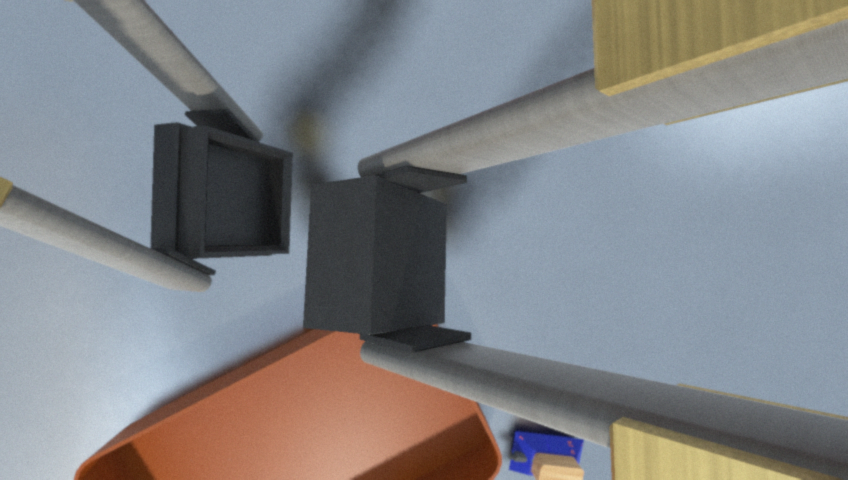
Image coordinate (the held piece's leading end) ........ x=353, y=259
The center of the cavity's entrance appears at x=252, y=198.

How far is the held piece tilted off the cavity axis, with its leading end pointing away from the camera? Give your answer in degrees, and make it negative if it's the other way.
9

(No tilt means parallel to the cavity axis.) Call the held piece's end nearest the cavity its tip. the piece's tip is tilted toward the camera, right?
no

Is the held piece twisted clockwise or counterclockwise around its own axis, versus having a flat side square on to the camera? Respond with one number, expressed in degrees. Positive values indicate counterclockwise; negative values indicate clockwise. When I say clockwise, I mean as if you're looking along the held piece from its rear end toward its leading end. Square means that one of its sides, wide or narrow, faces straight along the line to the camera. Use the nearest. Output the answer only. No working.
-4

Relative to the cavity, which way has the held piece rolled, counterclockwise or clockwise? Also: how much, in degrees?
6° clockwise

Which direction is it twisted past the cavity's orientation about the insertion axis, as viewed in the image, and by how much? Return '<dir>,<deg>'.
clockwise,6

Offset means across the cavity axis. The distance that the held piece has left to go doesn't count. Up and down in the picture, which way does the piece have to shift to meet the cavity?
Up

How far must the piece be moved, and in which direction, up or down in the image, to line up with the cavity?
20.3 mm up

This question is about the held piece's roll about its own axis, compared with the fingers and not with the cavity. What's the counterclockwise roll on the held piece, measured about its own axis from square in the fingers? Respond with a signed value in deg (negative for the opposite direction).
-5

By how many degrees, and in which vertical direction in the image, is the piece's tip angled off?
4° down

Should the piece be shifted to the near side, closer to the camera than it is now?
No

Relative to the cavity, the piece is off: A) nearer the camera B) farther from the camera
A
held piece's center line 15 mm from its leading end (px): x=393, y=258
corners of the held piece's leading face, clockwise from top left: x=310, y=184, x=391, y=208, x=387, y=318, x=302, y=327
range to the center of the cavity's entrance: 17.7 cm
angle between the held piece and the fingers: 20°
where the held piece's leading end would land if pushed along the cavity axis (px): x=210, y=250
